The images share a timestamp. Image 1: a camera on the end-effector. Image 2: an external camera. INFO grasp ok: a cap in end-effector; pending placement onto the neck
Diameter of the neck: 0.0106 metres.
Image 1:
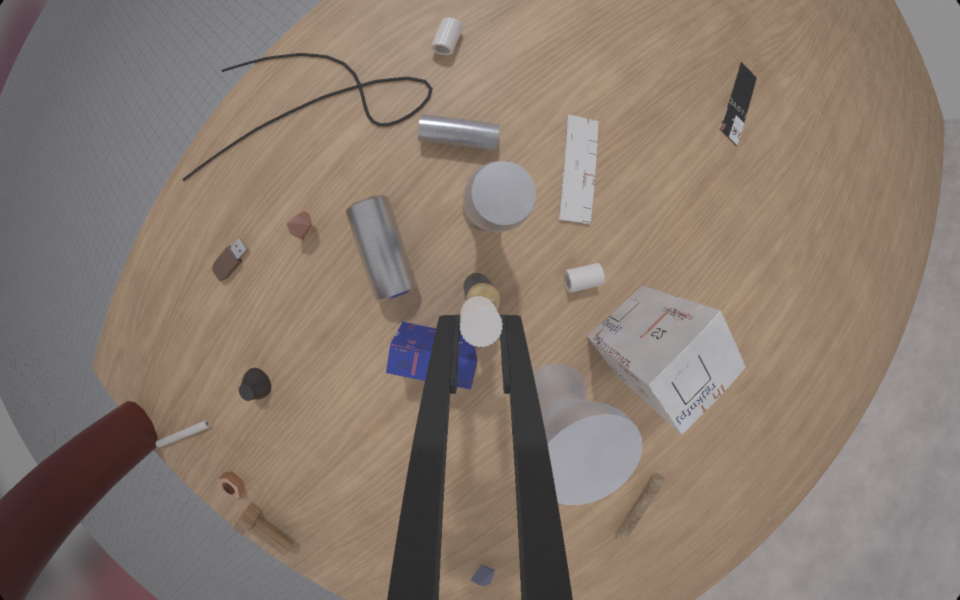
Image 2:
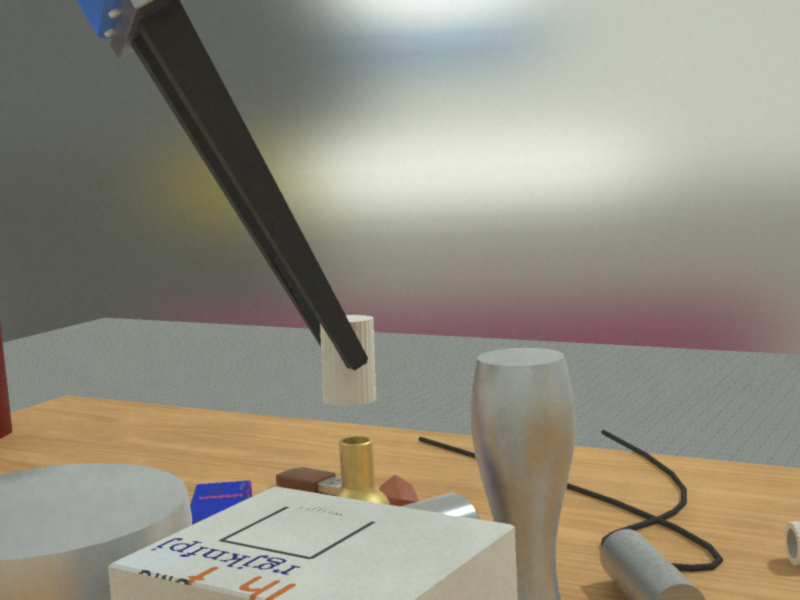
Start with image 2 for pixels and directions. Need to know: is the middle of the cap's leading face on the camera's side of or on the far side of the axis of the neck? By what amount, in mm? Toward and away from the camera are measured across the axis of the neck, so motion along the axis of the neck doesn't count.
Far side, 5.0 mm
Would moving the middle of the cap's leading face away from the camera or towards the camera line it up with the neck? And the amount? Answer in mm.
Towards, 5.0 mm
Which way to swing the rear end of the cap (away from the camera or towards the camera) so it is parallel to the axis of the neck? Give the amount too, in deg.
Towards, 2 degrees
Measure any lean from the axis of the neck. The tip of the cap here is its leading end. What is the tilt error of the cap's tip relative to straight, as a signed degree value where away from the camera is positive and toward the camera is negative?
-2°
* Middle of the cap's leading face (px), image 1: [478, 313]
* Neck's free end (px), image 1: [487, 308]
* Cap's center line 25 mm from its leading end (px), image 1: [481, 325]
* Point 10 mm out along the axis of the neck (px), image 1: [489, 312]
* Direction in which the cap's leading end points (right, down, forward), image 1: [-0.04, -0.15, 0.99]
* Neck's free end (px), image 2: [355, 440]
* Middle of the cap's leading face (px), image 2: [349, 400]
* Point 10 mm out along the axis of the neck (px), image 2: [353, 409]
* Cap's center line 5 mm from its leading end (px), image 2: [349, 384]
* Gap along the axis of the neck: 11.8 mm
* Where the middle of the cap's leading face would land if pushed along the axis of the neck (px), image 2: [351, 436]
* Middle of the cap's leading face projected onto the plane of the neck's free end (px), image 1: [476, 308]
